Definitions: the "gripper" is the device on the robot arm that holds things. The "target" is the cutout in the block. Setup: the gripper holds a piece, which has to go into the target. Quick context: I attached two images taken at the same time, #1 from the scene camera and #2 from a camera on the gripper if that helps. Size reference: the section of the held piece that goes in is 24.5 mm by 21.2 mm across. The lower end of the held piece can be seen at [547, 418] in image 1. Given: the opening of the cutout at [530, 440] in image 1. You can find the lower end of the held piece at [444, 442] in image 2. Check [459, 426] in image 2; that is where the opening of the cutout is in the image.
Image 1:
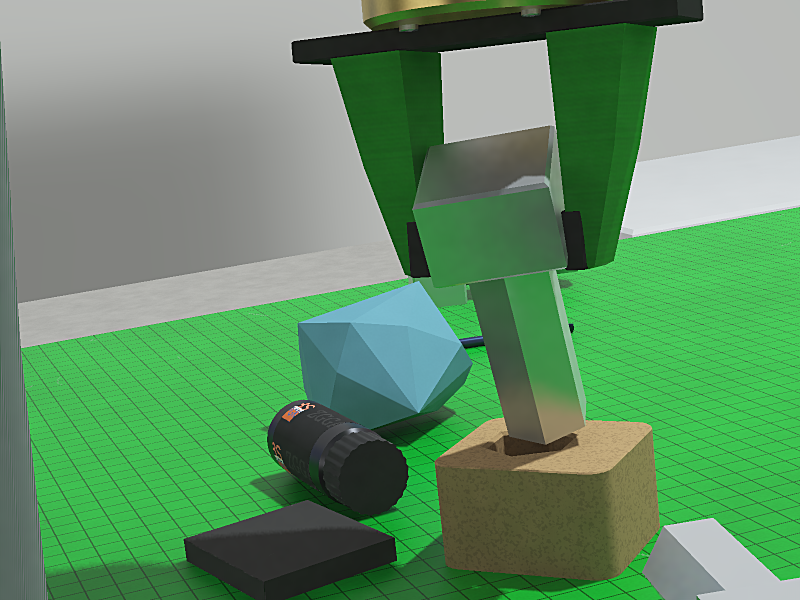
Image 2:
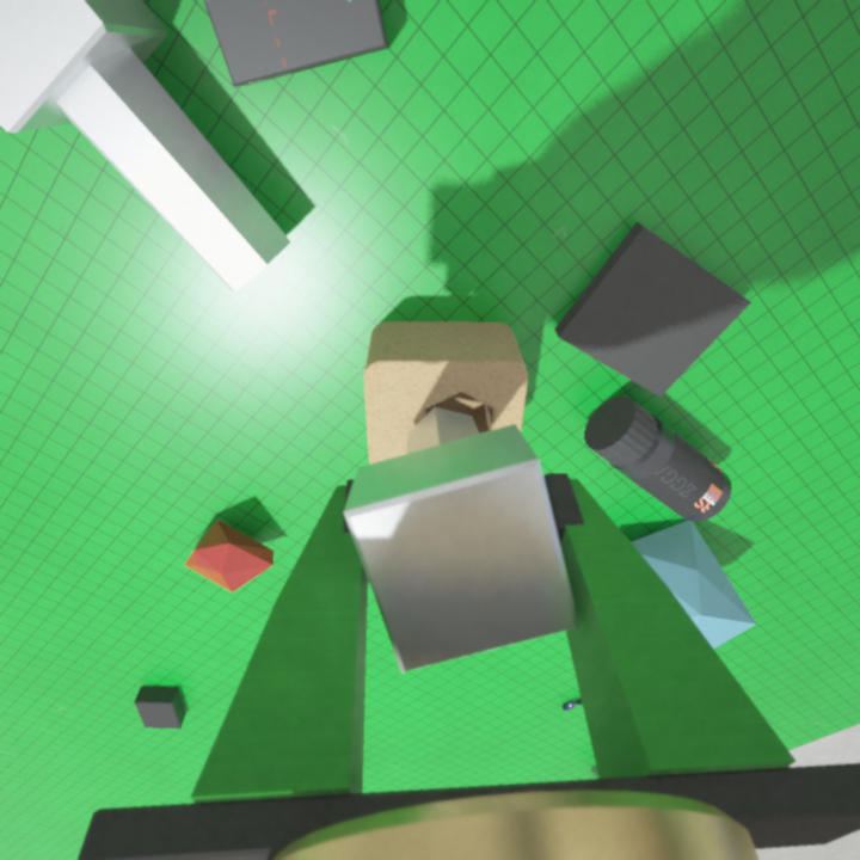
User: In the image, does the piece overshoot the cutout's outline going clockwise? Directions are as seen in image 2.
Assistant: No.

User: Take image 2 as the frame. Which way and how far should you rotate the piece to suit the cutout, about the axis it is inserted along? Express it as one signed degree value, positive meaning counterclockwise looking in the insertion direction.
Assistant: -16°

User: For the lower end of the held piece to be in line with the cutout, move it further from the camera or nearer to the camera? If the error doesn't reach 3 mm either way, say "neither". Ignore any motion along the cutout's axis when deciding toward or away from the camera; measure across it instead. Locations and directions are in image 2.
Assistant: neither

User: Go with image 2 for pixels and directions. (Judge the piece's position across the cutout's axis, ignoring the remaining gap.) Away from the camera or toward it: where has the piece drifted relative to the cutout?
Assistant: Away from it

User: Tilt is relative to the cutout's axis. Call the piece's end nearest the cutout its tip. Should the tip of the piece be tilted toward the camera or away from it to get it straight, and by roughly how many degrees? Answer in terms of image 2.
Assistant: Toward the camera, 19°

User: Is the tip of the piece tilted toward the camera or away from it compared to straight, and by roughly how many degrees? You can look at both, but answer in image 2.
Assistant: Away from the camera, 19°
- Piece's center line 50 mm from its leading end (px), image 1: [509, 264]
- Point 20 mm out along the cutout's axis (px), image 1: [523, 371]
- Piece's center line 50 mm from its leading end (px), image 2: [455, 506]
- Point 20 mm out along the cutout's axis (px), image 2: [464, 464]
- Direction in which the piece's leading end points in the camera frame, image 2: [-0.02, -0.27, 0.96]
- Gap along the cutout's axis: 5.9 mm
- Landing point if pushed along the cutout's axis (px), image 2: [444, 432]
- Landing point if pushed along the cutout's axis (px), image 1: [549, 438]

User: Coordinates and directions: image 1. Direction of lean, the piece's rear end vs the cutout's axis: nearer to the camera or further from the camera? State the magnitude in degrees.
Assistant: Nearer, 18°

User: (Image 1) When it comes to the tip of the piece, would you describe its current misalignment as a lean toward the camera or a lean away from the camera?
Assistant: Away
